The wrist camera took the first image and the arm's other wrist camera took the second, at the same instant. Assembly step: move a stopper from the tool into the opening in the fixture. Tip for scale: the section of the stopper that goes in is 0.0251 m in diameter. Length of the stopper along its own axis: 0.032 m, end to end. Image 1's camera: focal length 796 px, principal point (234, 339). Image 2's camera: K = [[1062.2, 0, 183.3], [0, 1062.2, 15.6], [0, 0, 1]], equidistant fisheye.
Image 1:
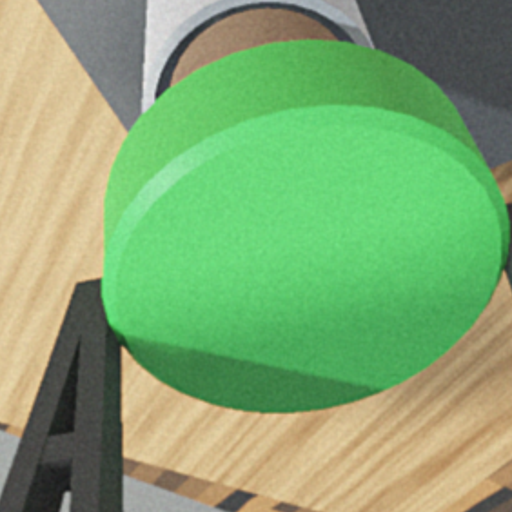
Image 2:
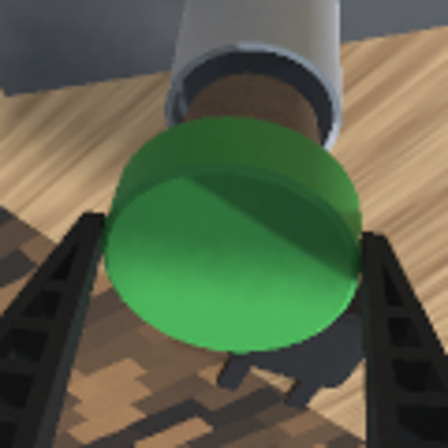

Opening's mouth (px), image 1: (263, 111)
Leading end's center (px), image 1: (261, 100)
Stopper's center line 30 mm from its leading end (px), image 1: (305, 278)
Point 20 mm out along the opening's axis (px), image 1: (280, 215)
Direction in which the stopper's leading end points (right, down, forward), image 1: [-0.10, -0.73, 0.68]
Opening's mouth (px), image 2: (252, 116)
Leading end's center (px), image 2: (251, 129)
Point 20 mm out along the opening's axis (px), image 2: (244, 202)
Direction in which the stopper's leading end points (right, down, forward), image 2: [0.15, -0.50, 0.85]
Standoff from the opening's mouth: 0.0007 m
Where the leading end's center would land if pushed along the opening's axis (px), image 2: (251, 126)
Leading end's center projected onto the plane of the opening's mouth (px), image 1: (261, 96)
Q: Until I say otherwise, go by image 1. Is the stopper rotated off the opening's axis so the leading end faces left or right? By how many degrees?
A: Left, 2 degrees
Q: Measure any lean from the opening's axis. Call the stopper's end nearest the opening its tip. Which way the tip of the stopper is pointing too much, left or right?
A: It points too much to the left.
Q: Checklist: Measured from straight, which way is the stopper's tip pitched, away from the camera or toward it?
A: The tip is pitched 2° toward the camera.
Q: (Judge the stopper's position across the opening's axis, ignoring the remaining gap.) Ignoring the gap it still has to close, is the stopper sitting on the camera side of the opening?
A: Yes
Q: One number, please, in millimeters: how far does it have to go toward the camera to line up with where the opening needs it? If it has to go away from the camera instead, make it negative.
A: -1.9 mm
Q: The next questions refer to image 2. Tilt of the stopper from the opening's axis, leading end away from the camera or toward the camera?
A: Away
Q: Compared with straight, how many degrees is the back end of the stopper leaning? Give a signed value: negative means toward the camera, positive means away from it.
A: -2°
